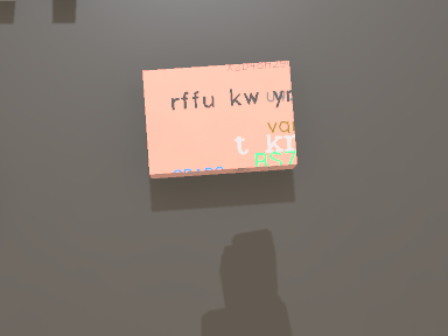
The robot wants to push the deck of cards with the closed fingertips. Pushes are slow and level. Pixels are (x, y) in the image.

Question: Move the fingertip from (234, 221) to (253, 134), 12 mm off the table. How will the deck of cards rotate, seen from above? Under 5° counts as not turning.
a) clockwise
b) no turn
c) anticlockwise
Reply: c
